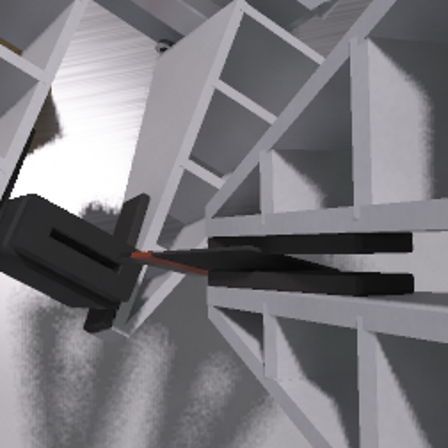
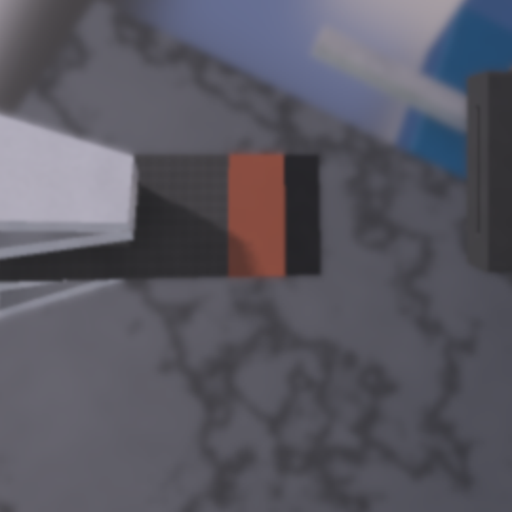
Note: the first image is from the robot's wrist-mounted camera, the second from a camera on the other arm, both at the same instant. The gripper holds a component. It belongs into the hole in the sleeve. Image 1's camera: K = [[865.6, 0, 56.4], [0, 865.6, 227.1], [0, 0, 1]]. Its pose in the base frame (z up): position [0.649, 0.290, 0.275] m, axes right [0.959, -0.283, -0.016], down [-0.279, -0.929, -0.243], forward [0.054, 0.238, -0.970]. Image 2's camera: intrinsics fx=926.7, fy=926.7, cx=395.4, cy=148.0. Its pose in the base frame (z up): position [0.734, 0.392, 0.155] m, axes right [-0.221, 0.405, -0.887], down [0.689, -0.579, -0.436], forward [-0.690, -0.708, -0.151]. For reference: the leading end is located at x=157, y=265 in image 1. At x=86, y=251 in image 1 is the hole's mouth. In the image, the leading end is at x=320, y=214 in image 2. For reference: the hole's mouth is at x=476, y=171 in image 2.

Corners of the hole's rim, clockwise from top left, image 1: x=53, y=228, x=121, y=265, x=118, y=272, x=50, y=236
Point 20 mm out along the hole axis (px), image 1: x=142, y=246
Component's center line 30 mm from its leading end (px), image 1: x=277, y=260
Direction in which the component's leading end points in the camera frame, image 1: [-0.39, 0.06, 0.92]
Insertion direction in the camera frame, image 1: [-0.39, 0.06, 0.92]
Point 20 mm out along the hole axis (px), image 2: x=299, y=171
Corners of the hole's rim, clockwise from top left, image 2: x=475, y=108, x=478, y=108, x=478, y=234, x=475, y=233
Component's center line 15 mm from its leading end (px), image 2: x=181, y=215
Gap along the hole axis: 17.6 mm
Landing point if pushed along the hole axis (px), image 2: x=474, y=212
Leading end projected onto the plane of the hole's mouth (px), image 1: x=106, y=267

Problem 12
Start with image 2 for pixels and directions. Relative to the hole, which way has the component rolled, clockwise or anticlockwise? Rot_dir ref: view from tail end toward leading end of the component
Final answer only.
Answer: Anticlockwise

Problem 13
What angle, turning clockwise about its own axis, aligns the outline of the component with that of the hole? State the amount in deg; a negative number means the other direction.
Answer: 14

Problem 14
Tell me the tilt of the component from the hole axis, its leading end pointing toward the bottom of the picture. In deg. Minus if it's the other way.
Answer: 0

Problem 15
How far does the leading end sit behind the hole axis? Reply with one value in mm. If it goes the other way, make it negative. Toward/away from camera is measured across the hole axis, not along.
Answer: 1.0

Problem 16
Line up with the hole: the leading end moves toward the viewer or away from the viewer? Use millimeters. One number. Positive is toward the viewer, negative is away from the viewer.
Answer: 1.0

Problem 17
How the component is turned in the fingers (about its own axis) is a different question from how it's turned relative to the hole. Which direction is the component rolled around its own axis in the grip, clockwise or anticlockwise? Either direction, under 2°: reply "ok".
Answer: Clockwise
